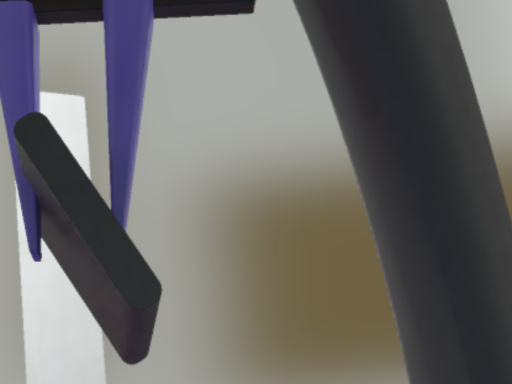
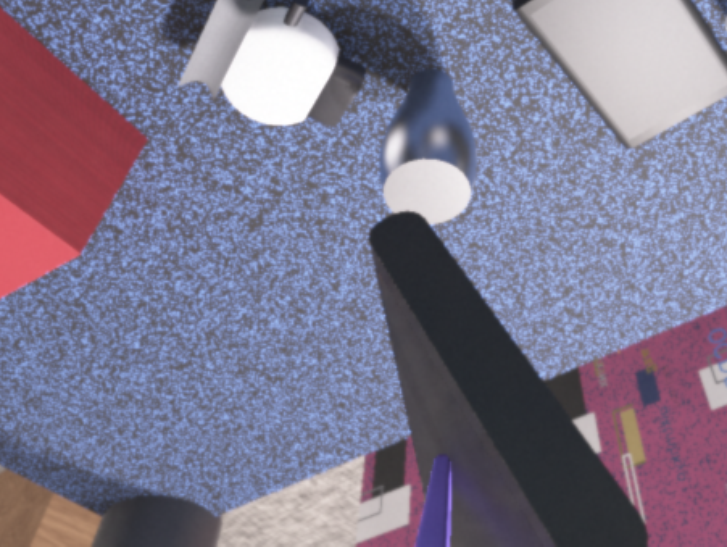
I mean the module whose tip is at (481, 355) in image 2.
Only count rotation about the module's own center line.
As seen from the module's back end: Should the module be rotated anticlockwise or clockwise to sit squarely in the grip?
anticlockwise
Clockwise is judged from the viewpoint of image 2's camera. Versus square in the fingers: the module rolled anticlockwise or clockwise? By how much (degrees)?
anticlockwise, 31°
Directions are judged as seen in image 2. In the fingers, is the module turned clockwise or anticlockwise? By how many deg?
anticlockwise, 31°
